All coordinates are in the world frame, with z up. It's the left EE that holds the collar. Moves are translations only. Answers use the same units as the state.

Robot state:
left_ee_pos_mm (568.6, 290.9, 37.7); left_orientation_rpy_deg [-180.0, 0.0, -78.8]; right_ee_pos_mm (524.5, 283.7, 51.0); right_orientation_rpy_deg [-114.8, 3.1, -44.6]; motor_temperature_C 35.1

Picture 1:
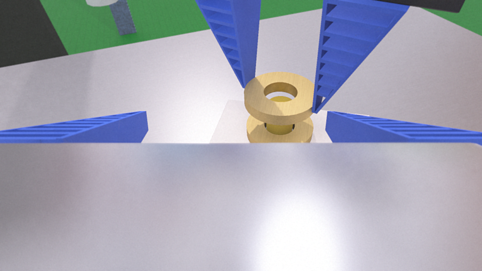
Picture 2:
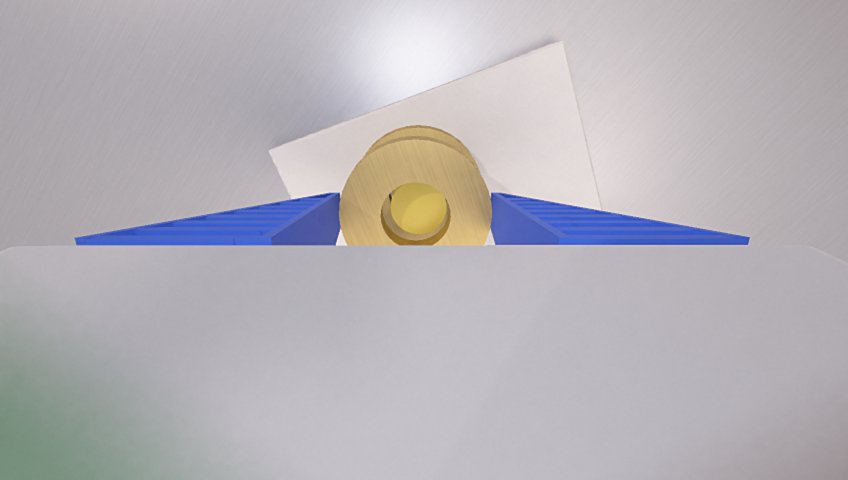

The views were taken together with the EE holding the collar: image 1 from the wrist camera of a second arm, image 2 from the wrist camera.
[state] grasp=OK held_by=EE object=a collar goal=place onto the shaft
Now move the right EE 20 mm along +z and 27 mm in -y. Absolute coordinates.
(524.5, 256.7, 71.0)
